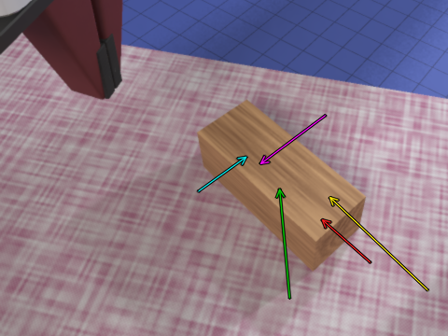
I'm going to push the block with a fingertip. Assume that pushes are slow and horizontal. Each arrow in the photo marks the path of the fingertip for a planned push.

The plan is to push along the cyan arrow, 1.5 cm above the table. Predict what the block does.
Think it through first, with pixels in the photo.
The push goes from [198, 191] to [246, 157].
In the photo, it goes mostly right.
The center of mass is at [277, 180].
The push's line passes above the center of mass.
Pushing right, above the center of mass, turns it clockwise.
Answer: It slides, and turns clockwise by about 30° (seen from above).
